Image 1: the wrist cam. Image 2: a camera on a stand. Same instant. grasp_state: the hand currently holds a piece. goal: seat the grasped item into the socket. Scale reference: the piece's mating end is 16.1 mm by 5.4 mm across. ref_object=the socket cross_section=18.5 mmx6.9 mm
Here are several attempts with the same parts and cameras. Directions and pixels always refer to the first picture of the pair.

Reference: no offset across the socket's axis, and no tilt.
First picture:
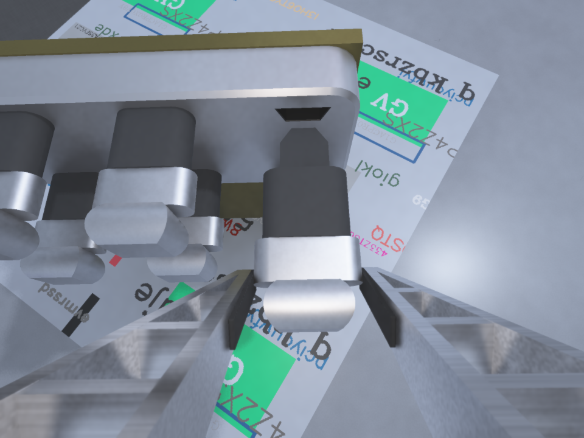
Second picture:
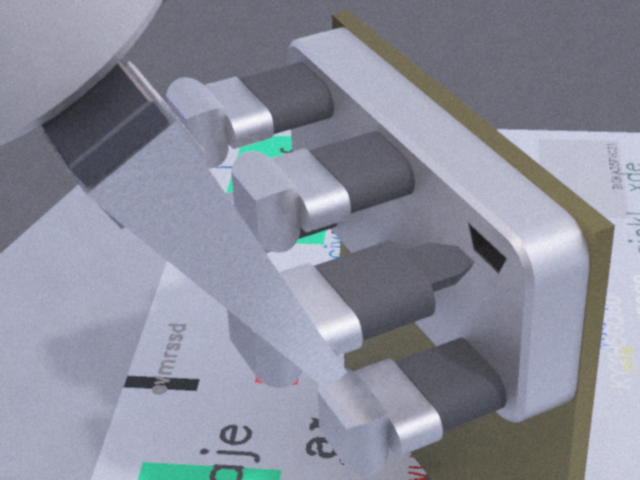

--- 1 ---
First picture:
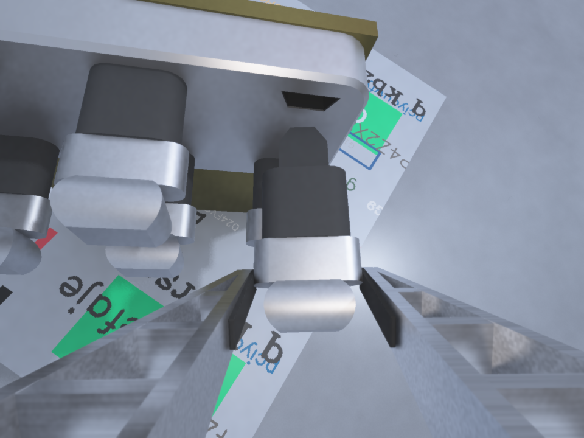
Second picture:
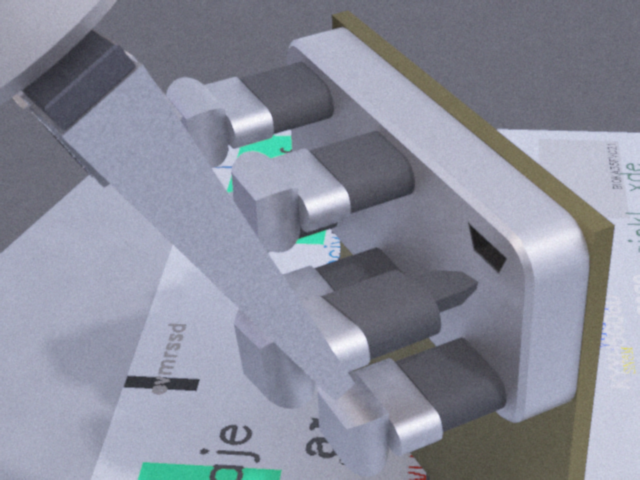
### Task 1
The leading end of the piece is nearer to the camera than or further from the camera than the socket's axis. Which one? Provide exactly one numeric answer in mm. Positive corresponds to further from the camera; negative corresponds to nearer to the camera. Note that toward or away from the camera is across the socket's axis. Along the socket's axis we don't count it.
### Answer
8.4
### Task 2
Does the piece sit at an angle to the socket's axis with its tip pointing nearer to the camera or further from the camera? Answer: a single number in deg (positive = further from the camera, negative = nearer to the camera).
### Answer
-1
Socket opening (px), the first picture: (308, 102)
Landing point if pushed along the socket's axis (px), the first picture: (301, 118)
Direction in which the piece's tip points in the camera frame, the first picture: [-0.02, -0.94, 0.34]

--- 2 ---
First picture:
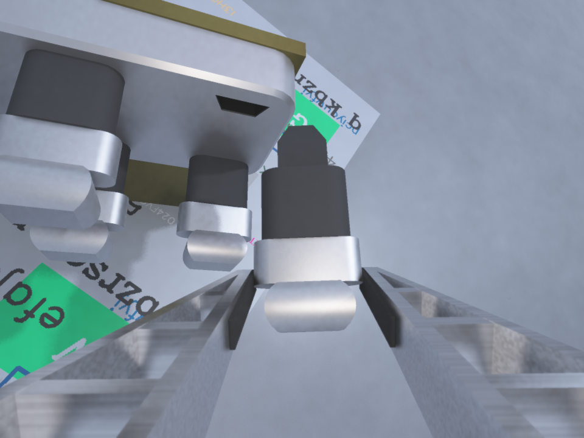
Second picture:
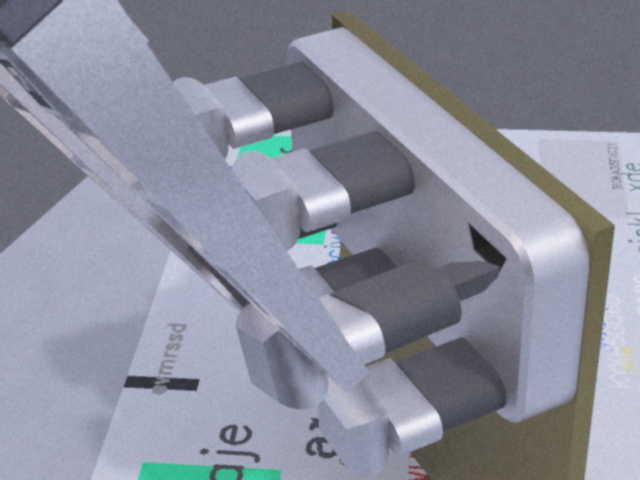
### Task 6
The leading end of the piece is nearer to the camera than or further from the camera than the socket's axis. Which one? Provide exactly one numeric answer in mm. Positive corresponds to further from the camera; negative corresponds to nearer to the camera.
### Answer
-4.5
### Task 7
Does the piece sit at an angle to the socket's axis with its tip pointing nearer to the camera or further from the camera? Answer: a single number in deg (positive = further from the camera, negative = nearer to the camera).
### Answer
-2
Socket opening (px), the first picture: (240, 107)
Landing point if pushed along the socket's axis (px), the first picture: (300, 101)
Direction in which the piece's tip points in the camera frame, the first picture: [-0.03, -0.95, 0.32]

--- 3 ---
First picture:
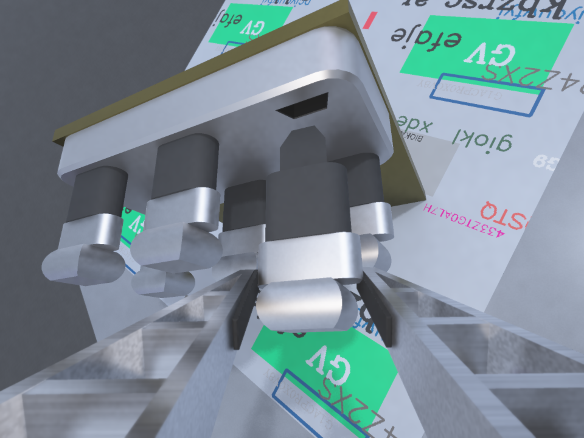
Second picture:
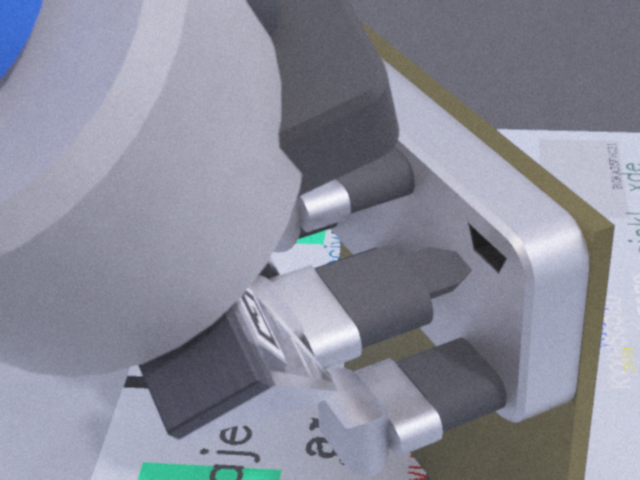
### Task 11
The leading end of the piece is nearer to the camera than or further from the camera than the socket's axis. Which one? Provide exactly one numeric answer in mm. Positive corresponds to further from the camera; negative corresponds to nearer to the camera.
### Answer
5.1
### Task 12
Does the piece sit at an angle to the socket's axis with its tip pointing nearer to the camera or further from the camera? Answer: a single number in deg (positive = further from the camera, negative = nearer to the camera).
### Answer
0
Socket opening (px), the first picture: (305, 107)
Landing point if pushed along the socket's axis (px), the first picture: (303, 117)
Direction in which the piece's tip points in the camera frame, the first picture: [-0.01, -0.94, 0.35]

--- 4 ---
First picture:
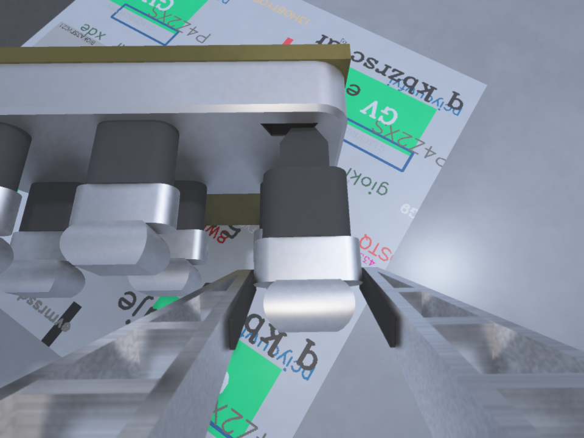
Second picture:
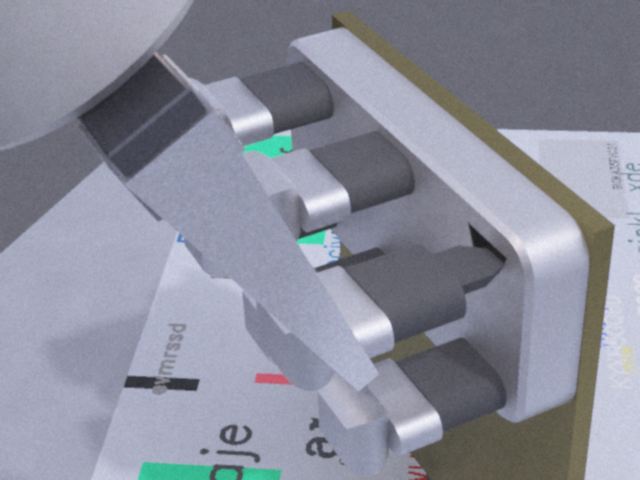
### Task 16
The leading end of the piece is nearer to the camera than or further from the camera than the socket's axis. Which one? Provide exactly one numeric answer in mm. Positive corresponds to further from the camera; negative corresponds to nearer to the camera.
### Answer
0.2
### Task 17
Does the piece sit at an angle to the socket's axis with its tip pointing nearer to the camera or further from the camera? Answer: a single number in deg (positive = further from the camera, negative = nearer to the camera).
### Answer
0
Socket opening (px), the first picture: (289, 129)
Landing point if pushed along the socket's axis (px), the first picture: (303, 129)
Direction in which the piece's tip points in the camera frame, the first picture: [-0.01, -0.94, 0.35]
